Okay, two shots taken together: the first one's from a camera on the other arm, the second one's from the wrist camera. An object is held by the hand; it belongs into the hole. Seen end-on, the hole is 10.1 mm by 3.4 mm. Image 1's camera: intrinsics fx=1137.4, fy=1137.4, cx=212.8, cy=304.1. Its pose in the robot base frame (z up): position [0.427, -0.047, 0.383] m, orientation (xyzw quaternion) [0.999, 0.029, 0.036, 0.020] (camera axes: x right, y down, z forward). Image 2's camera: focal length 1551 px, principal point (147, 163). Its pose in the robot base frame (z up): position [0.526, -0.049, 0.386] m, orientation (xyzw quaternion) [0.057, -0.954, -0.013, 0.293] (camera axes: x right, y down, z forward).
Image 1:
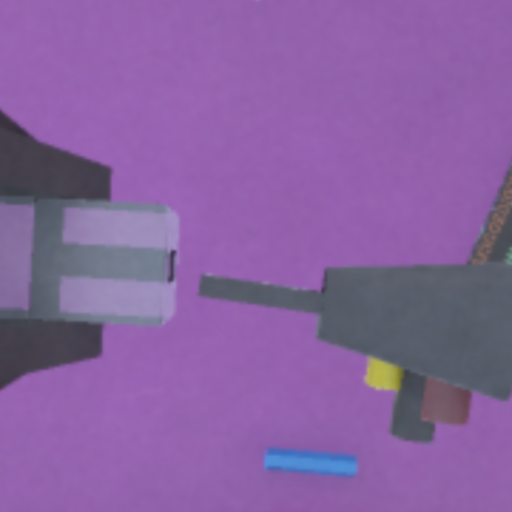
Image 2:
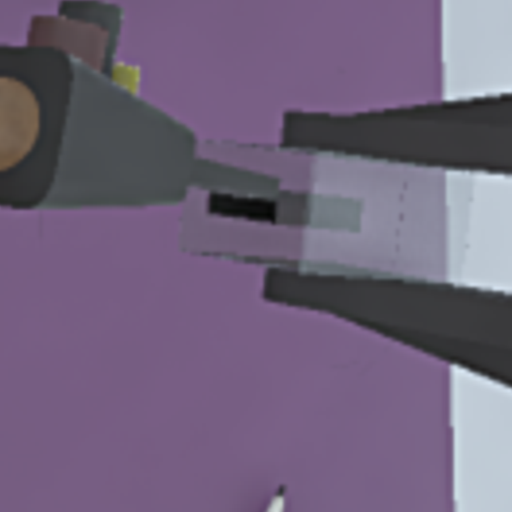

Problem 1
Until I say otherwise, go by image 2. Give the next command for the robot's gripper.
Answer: Tilt the object's tail end 5° down in the image and 2° away from the camera, pivoting on its tip. Move the object 2 mm down in the image and 4 mm away from the camera. Then guide it straight in.
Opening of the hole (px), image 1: (172, 266)
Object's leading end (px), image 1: (202, 284)
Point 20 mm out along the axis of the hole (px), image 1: (362, 277)
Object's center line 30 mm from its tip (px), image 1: (499, 329)
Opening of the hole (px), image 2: (241, 202)
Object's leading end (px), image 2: (247, 185)
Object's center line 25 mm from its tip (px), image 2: (47, 136)
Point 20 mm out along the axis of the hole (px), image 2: (83, 185)
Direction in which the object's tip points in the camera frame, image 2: [0.73, 0.18, 0.66]
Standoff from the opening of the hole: 3 mm
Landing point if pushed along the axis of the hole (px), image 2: (273, 188)
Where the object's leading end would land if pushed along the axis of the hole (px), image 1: (168, 282)
